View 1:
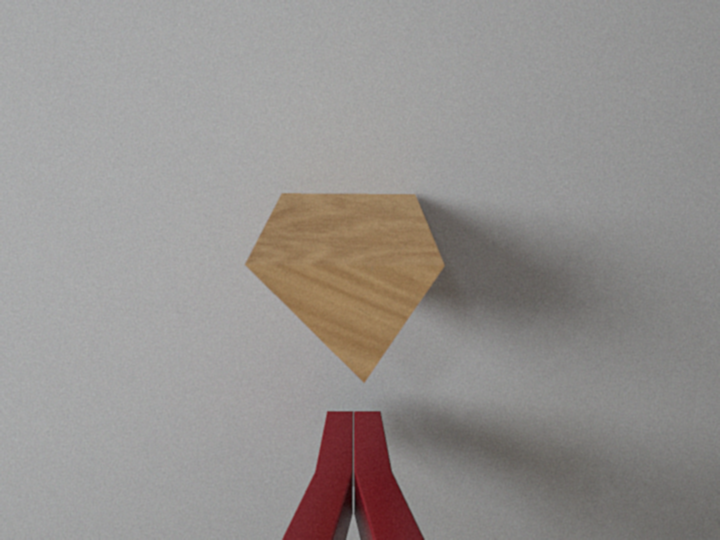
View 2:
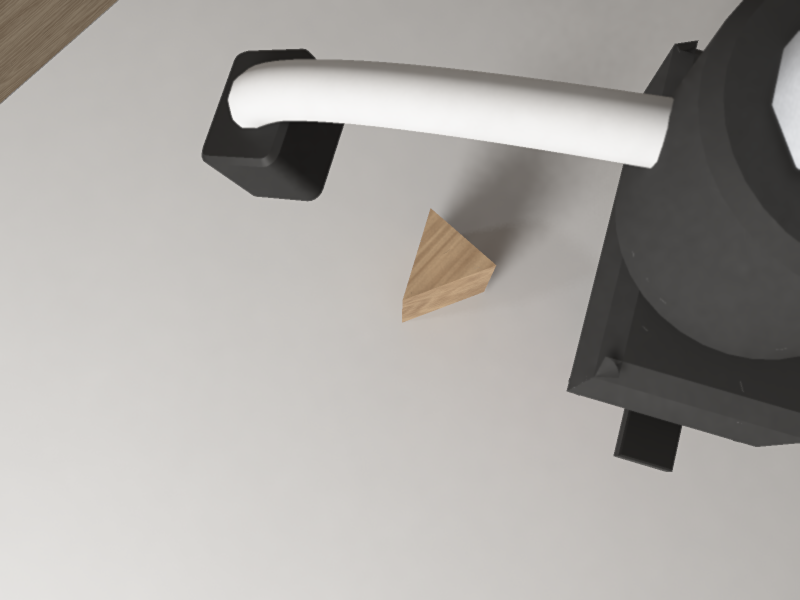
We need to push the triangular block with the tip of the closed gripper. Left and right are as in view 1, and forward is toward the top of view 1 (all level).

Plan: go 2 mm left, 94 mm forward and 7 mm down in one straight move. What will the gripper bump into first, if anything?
The triangular block
